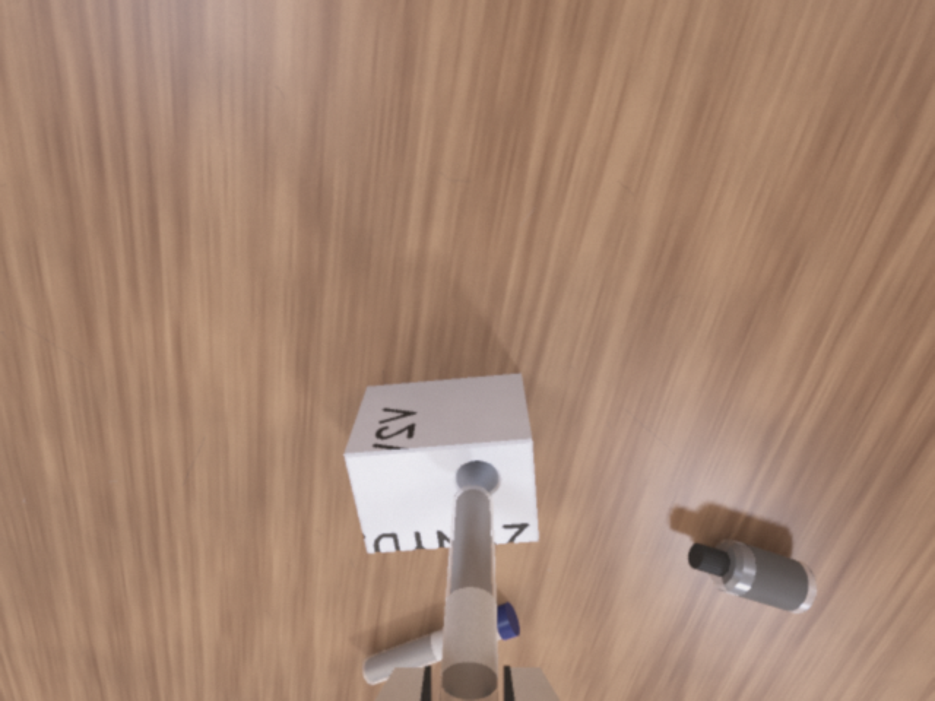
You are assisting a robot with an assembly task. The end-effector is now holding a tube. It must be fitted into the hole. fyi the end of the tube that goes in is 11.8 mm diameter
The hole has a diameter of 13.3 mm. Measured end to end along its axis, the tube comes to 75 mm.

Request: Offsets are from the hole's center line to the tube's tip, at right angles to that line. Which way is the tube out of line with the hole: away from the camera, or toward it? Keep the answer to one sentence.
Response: It is out of line away from the camera.
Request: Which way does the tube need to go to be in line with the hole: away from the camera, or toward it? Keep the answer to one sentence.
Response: It needs to go toward the camera.
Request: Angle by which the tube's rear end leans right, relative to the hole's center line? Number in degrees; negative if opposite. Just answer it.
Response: -1
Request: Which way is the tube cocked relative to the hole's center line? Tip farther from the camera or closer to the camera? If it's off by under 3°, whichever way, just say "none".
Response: none
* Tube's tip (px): (473, 499)
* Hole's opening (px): (477, 479)
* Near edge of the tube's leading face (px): (472, 485)
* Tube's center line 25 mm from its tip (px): (471, 566)
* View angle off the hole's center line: 38°
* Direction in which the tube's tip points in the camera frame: [0.02, -0.43, 0.90]
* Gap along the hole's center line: 8 mm
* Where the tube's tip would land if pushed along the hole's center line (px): (473, 481)
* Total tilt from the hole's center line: 1°
